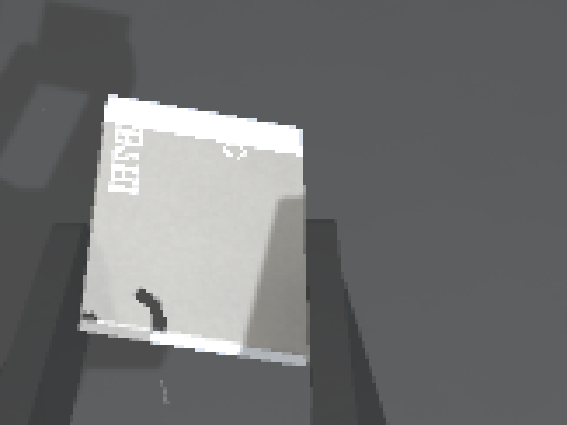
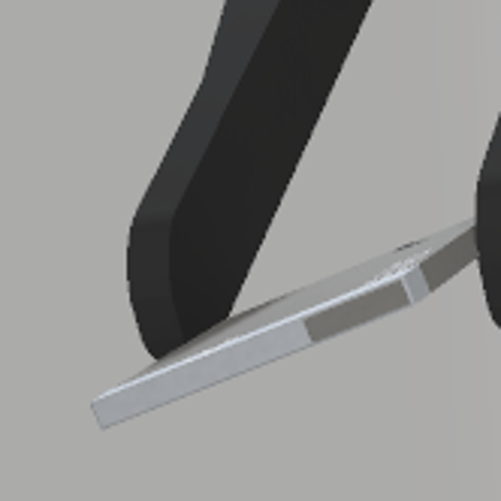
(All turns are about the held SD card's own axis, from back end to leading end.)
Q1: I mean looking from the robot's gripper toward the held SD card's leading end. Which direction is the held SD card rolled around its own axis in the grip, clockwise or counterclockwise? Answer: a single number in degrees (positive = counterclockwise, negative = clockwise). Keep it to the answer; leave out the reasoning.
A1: -16
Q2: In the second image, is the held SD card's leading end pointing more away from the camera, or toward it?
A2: toward
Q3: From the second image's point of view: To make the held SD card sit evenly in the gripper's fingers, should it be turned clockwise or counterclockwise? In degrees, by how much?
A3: 16 degrees clockwise
